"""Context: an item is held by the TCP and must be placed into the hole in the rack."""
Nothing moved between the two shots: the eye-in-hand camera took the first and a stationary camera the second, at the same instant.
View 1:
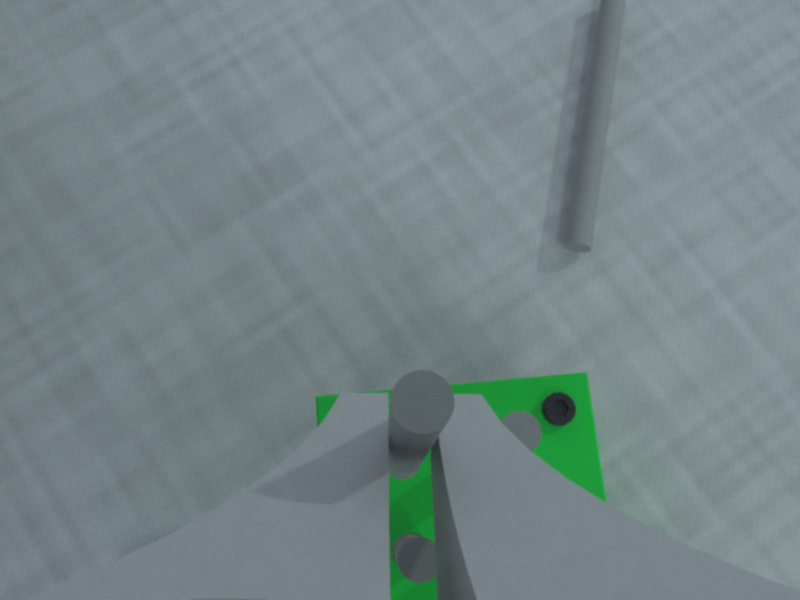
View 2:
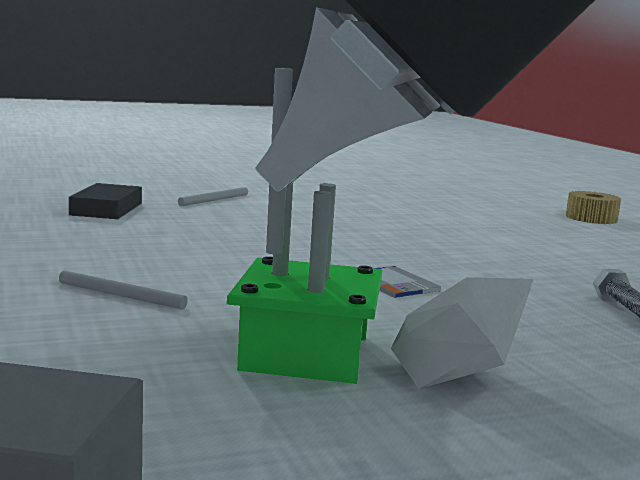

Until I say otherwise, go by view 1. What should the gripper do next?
It's lined up and straight, so slide it straight in.
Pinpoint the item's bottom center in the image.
[404, 455]
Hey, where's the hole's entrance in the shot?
[402, 460]
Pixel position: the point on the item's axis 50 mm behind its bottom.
[420, 408]
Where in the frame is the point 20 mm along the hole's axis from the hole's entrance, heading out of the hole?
[406, 449]
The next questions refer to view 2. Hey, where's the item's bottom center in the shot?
[274, 252]
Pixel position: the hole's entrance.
[272, 285]
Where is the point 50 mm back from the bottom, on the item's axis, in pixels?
[283, 82]
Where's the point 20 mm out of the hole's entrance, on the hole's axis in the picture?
[275, 221]
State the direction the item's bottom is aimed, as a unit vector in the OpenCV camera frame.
[-0.06, 0.97, 0.24]
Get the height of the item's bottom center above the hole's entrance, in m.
0.0105 m
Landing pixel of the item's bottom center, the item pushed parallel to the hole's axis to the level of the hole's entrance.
[272, 285]
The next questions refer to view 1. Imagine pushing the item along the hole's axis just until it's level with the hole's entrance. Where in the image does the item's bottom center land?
[403, 460]
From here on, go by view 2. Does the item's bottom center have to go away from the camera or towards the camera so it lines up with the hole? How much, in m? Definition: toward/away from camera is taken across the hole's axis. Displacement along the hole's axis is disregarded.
towards, 0.0001 m
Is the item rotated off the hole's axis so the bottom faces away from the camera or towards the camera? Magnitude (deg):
0°
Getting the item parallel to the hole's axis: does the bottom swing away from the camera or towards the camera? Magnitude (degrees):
0°
